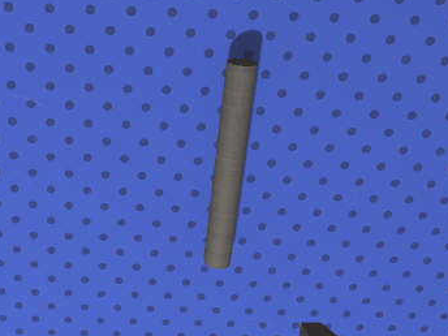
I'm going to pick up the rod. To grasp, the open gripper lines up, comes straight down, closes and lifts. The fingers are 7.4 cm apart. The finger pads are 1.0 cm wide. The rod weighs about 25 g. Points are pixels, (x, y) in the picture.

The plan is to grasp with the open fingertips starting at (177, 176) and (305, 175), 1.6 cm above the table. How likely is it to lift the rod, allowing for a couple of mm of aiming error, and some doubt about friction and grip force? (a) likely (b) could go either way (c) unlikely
c
